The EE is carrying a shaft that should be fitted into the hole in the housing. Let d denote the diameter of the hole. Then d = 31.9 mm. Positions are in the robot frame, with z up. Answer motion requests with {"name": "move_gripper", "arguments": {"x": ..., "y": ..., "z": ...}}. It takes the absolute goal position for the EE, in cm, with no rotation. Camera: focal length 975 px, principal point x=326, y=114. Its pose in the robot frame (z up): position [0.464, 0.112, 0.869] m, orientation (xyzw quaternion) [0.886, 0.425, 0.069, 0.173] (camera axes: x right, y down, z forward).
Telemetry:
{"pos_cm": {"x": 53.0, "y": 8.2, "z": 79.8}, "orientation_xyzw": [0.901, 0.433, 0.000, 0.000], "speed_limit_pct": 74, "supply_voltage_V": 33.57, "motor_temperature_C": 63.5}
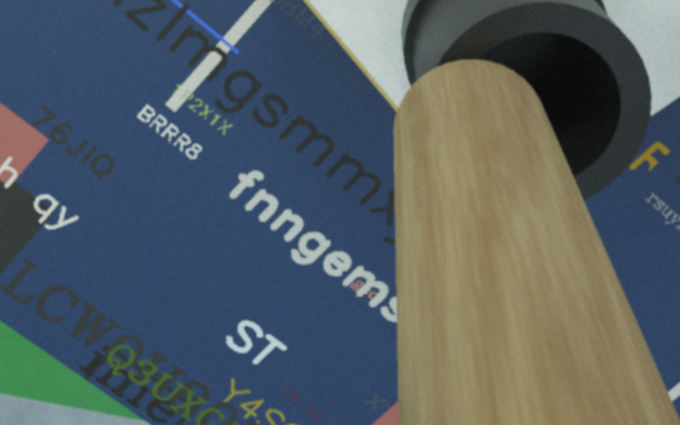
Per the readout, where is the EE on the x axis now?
53.0

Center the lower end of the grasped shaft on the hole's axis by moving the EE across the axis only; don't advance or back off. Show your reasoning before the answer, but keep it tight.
Now at {"x": 53.0, "y": 8.2, "z": 79.8}
Move by {"x": 0.7, "y": 1.2, "z": 0.0}
x: 53.0 + 0.7 = 53.7
y: 8.2 + 1.2 = 9.4
z: 79.8 + 0.0 = 79.8
Answer: {"name": "move_gripper", "arguments": {"x": 53.7, "y": 9.4, "z": 79.8}}

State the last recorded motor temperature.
63.5 C
